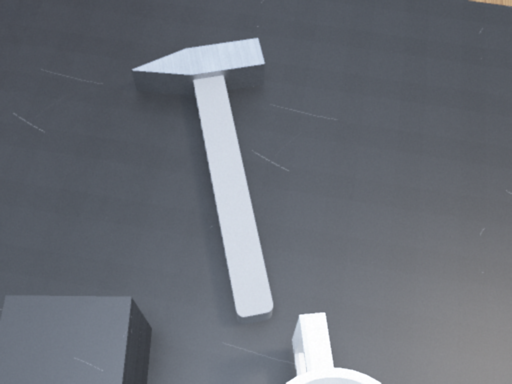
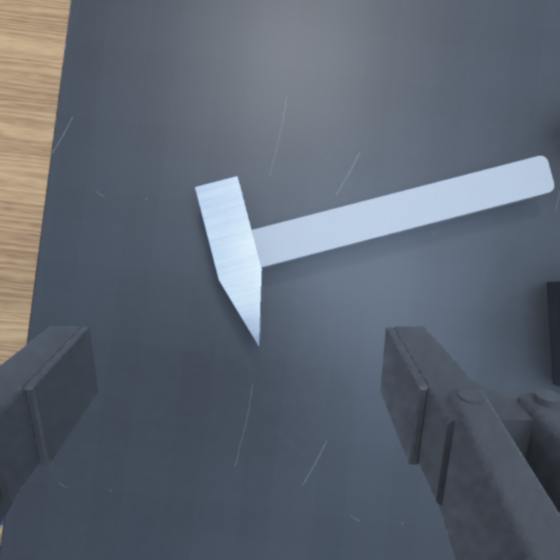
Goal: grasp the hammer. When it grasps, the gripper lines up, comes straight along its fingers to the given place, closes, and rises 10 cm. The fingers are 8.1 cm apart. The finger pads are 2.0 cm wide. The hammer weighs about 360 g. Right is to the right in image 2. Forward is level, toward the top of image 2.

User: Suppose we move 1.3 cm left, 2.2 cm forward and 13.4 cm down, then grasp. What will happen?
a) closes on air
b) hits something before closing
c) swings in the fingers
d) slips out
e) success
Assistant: e

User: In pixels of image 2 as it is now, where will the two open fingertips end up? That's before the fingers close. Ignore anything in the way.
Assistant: (164, 285) and (304, 285)

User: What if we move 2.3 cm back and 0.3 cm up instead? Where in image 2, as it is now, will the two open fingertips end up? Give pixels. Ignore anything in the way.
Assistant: (89, 446) and (385, 446)

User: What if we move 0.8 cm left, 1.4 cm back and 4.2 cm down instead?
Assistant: (117, 380) and (334, 380)

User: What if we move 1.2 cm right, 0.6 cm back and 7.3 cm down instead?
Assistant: (188, 347) and (371, 347)

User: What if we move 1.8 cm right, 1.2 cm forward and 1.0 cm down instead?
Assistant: (166, 313) and (432, 314)

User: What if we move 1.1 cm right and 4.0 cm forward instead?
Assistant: (134, 216) and (420, 217)

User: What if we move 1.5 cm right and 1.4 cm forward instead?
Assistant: (148, 308) and (434, 309)

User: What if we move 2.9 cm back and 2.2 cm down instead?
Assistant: (120, 437) and (367, 437)
